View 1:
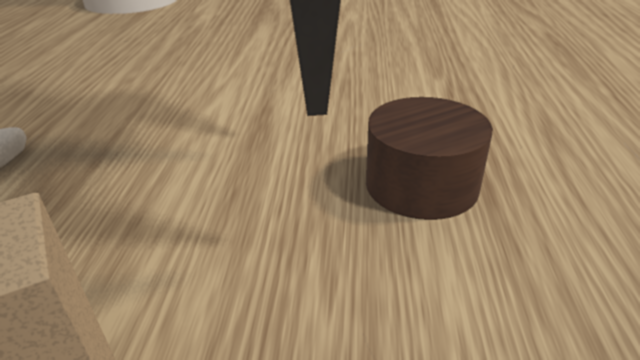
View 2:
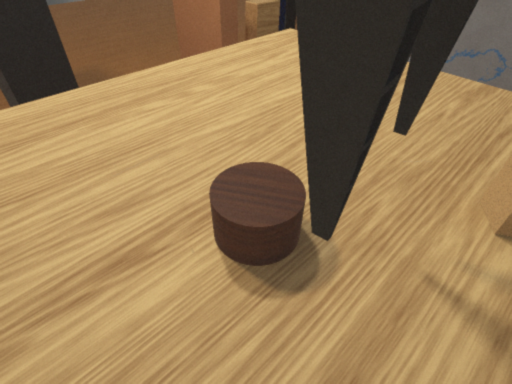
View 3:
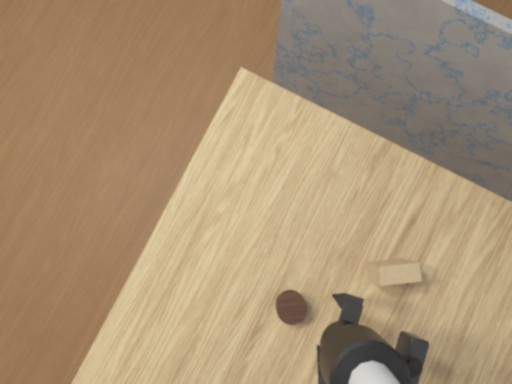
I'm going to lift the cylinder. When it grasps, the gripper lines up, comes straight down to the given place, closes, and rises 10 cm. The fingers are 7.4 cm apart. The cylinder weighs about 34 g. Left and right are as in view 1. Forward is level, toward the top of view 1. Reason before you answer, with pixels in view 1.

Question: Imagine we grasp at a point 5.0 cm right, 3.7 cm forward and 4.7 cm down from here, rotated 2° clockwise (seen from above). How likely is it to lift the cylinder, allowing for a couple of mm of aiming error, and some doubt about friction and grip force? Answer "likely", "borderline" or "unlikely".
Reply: Open fingertips: (403, 92) and (440, 170)
Their height above the table: 1.4 cm
Way in: a finger hits the cylinder at (437, 137).
Answer: unlikely
